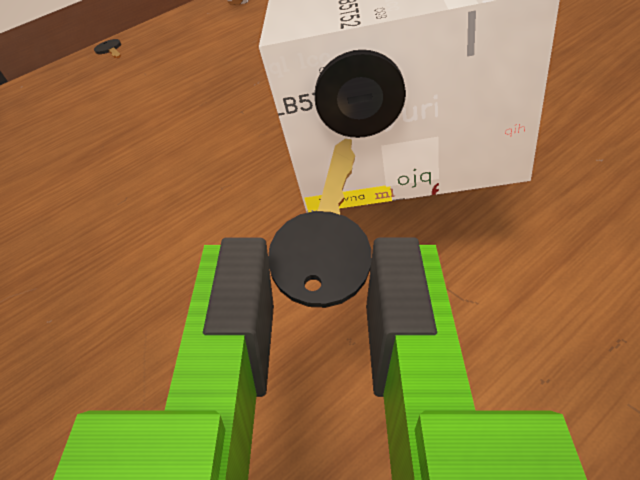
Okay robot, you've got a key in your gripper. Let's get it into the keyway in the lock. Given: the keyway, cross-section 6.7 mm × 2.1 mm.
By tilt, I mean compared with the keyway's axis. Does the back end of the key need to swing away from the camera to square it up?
No

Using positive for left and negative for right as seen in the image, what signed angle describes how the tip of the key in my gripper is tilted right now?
-15°

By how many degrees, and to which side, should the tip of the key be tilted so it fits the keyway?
15° to the left

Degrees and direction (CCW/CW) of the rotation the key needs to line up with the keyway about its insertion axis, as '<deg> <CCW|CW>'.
11 CCW

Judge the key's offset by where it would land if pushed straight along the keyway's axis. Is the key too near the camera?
No

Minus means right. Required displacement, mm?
-4.2 mm

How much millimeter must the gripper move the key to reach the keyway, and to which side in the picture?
4.2 mm to the right

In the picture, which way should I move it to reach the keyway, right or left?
right
